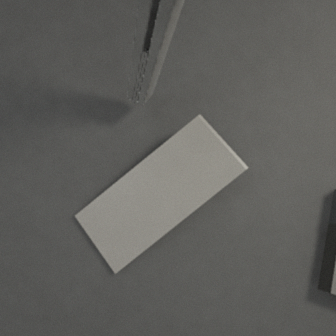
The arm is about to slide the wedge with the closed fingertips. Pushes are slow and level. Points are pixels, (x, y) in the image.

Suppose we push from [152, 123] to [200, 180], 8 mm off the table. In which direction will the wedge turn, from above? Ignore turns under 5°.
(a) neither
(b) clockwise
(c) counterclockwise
b
